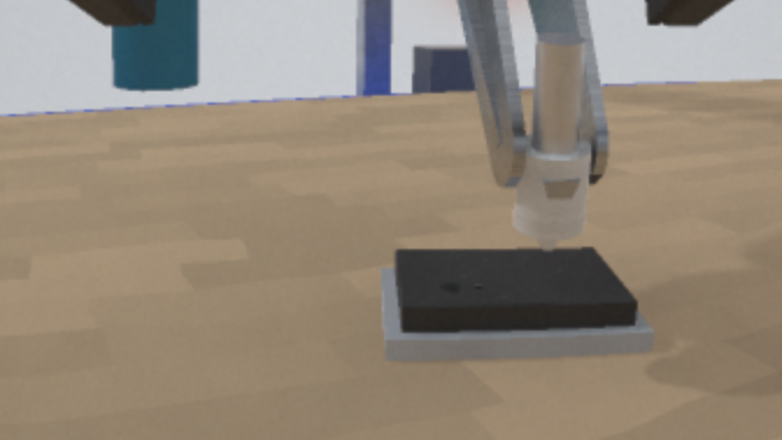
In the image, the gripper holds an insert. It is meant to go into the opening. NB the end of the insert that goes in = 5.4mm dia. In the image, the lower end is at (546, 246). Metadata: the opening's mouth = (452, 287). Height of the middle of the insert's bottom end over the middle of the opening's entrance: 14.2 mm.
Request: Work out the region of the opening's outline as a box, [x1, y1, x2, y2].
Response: [439, 282, 465, 292]
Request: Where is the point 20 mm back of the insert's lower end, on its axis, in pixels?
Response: (553, 156)
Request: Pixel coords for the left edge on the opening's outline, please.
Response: (439, 286)
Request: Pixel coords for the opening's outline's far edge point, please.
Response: (453, 282)
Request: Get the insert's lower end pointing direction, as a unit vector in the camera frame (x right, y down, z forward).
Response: [0.00, 0.93, 0.37]
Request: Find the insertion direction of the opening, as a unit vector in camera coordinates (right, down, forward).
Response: [-0.02, 0.98, 0.19]
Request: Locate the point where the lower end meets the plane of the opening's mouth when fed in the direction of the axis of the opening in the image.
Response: (542, 311)
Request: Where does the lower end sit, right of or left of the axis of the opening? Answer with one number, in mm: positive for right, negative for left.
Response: 19.6
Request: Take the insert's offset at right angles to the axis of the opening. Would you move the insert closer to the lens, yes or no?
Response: No
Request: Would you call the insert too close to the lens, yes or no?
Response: Yes
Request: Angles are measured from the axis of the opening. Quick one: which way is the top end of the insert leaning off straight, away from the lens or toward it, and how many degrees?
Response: Toward the lens, 11°
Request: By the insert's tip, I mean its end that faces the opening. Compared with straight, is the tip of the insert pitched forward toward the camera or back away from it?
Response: The tip is pitched back away from the camera.
